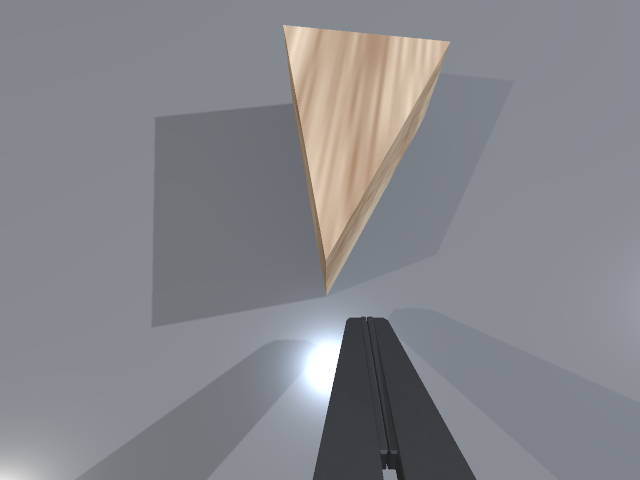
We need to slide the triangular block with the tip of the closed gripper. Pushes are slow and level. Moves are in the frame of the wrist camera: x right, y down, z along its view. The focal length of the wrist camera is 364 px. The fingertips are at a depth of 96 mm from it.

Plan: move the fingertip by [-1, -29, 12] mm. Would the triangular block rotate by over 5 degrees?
Yes
